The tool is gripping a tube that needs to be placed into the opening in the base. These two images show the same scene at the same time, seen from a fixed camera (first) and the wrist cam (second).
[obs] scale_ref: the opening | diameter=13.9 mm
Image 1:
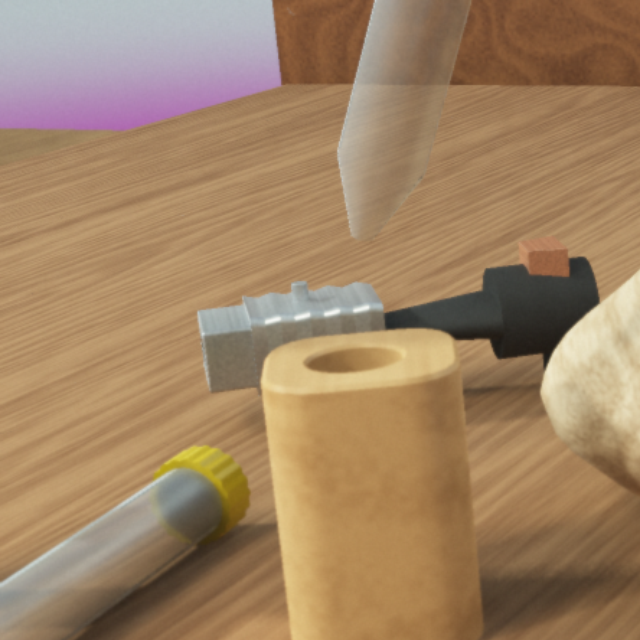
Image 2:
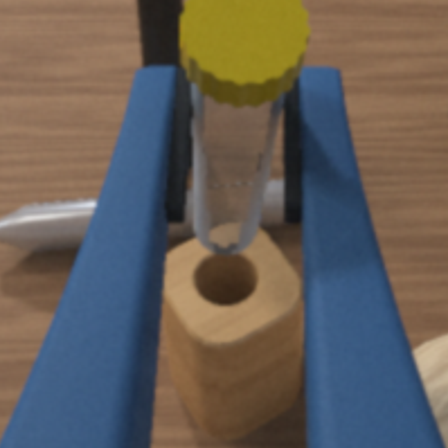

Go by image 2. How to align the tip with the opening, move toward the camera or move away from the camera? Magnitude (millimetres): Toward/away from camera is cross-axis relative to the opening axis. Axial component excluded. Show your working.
Image 2: tip at (224, 239), opening at (226, 277)
Image 1: tip at (362, 237), opening at (354, 357)
Let g be the gap along the axis, d the offset away from image 2's camera, and s the offset to the right in image 2
s ≈ 0.0 mm
In image 2 it looks 7.5 mm out along the axis: 0.56 g + 0.83 d = 7.5
In image 1 it looks 16.9 mm out along the axis: 0.96 g + 0.14 d + 0.24 s = 16.9
Solving: g = 18.1 mm, d = -3.2 mm
Answer: away, 3.2 mm
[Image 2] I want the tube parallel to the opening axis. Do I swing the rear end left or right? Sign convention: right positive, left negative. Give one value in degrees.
-3
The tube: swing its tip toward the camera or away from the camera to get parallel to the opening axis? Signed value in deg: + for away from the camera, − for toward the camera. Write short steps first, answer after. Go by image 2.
If it were straight, the tube would be seen about 36° from end-on
It's seen about 16° from end-on
Its rear end leans 36 - 16 = 20° toward the camera, so its tip points away from the camera
Answer: -20
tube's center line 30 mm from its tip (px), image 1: (414, 35)
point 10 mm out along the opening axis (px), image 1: (347, 291)
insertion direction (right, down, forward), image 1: [0.06, 0.96, 0.28]
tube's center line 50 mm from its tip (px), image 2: (233, 150)
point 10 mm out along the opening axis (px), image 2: (225, 250)
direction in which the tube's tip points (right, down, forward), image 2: [-0.08, 0.43, 0.90]
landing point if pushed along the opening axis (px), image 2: (227, 289)
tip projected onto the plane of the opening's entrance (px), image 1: (374, 358)
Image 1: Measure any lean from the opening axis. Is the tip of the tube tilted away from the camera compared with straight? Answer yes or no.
yes
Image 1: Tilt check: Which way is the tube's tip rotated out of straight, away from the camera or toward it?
The tip is rotated 8° away from the camera.
